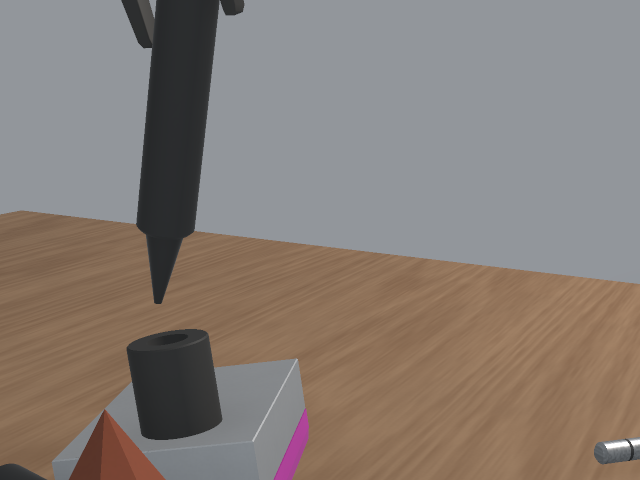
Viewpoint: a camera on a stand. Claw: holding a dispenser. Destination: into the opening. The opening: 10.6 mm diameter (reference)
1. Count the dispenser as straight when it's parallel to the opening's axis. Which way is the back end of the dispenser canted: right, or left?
It's canted right.
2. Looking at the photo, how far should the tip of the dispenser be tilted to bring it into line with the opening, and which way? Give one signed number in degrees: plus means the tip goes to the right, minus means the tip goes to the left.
14°
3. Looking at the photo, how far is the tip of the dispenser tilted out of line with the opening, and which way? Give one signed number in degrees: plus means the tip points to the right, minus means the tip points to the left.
-14°
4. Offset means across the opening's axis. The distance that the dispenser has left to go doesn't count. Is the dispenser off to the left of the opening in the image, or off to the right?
It's off to the left.
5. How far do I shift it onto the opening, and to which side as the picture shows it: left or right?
0.7 mm to the right
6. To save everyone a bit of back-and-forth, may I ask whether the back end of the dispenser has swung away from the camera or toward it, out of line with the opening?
Toward
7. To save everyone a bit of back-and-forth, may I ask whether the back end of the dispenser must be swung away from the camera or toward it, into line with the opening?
Away
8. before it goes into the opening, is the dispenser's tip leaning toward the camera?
no
